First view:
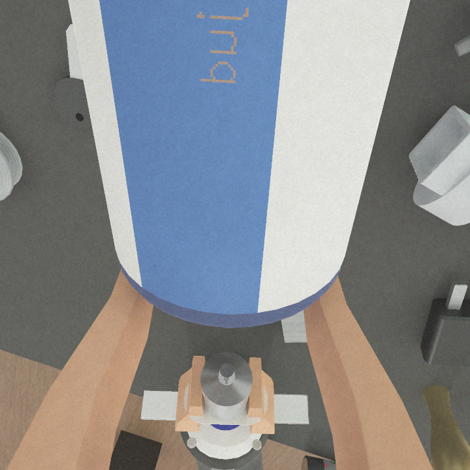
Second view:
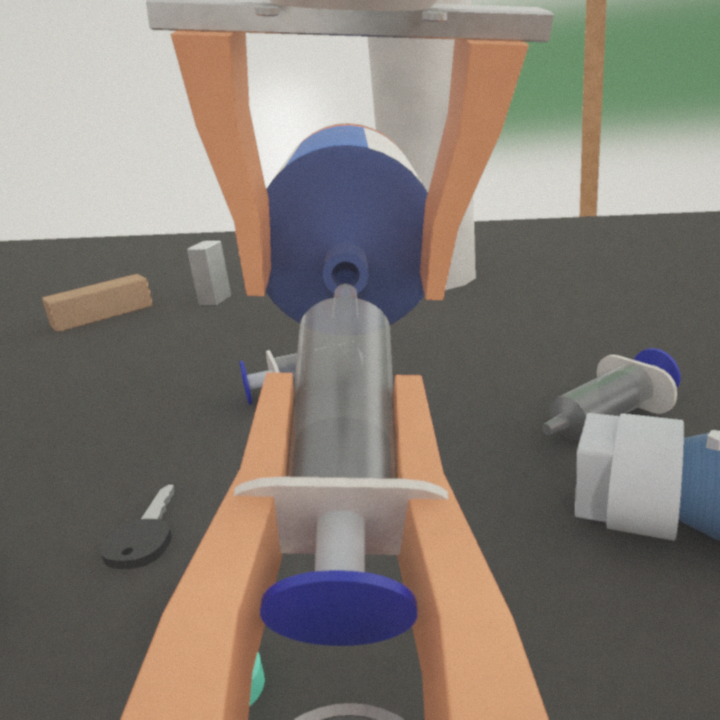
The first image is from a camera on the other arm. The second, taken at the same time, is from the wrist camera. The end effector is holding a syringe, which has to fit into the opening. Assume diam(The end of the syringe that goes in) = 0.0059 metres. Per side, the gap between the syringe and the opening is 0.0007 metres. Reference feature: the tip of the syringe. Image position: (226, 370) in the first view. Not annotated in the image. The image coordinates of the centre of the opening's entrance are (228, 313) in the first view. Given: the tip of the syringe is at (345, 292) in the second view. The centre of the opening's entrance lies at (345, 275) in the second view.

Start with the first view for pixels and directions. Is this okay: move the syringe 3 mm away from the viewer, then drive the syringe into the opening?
No. Swing the syringe's back end 21° toward the viewer, pivoting on its tip. Then make that move, and push it straight in.
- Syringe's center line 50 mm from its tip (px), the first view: (225, 396)
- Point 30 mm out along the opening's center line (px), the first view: (226, 371)
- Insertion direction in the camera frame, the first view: [0.03, -0.79, -0.62]
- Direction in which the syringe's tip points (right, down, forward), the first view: [0.02, -0.51, -0.86]
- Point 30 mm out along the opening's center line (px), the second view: (344, 315)
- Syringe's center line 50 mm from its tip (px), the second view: (341, 484)
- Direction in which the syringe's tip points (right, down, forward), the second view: [0.00, -0.72, 0.70]
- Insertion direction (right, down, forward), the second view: [-0.01, -0.42, 0.91]
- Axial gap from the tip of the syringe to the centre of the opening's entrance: 24 mm
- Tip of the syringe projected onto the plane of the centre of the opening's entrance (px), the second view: (346, 262)
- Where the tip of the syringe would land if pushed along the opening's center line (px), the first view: (228, 321)
